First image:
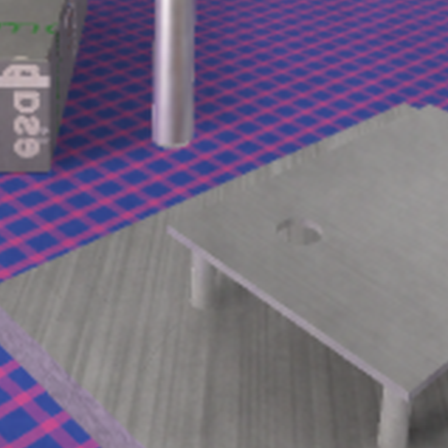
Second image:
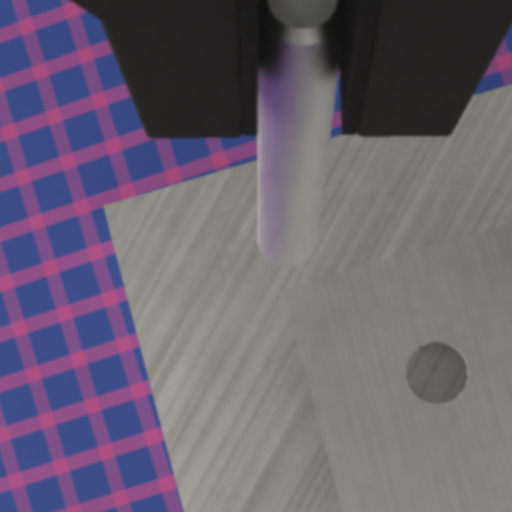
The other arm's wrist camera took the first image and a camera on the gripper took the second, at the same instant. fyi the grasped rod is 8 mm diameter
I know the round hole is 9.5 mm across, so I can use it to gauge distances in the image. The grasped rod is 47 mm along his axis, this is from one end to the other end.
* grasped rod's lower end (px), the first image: (172, 143)
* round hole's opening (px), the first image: (300, 231)
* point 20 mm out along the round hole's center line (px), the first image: (307, 142)
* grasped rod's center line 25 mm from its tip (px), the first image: (174, 19)
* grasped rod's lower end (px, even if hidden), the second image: (286, 242)
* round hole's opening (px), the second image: (437, 372)
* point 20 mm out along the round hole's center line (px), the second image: (452, 354)
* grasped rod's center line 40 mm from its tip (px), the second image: (299, 51)
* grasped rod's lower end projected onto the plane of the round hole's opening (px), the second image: (293, 269)
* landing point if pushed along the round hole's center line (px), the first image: (169, 215)
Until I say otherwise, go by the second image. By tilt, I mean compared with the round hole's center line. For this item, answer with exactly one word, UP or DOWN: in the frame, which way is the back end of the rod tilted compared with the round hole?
UP
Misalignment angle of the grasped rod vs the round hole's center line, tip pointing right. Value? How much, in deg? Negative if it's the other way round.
-5
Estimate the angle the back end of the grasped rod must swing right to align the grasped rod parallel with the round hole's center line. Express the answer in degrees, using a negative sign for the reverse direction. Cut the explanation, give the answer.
-5
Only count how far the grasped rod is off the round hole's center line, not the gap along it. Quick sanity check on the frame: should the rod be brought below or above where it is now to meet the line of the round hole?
Below
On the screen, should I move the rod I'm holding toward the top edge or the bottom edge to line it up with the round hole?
bottom
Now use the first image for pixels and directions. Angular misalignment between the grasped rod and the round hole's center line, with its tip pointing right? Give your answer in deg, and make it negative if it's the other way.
2
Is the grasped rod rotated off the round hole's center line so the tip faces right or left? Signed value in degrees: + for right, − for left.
2
